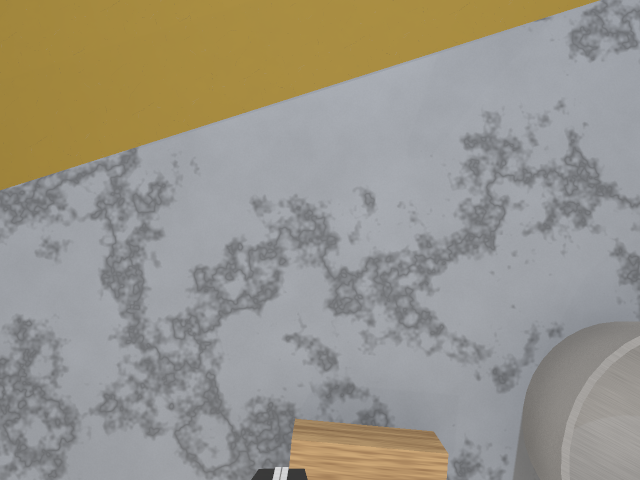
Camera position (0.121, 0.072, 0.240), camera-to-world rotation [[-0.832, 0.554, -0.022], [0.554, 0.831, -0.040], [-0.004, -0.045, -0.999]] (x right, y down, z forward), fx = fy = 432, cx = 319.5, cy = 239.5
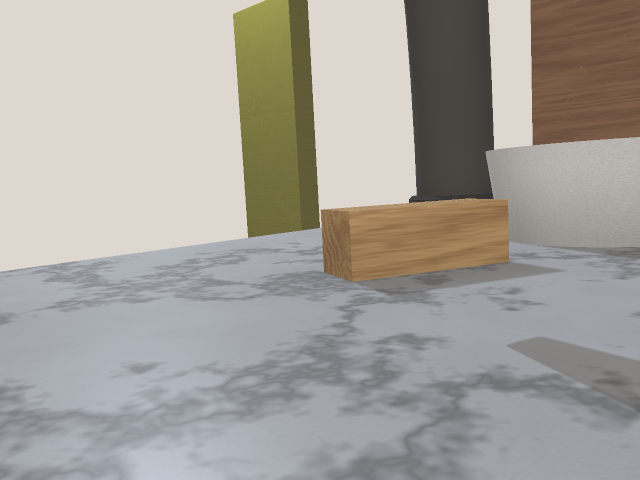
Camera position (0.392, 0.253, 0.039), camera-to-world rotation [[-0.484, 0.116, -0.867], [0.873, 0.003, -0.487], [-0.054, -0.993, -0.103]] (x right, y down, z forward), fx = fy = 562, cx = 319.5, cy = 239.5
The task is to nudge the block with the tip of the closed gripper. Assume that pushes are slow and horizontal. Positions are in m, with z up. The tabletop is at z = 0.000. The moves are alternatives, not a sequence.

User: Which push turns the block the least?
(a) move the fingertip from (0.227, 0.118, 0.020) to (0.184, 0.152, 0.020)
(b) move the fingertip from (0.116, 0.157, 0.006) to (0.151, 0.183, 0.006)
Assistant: (a)

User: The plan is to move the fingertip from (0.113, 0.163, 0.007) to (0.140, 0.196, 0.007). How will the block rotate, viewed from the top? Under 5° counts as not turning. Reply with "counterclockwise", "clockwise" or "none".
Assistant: clockwise

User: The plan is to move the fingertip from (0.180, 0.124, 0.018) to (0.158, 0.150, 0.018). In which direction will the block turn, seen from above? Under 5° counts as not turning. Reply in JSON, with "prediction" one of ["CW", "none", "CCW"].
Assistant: {"prediction": "none"}

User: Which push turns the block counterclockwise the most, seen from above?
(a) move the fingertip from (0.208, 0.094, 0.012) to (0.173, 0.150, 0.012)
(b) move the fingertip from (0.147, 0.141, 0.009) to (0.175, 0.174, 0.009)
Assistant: (b)
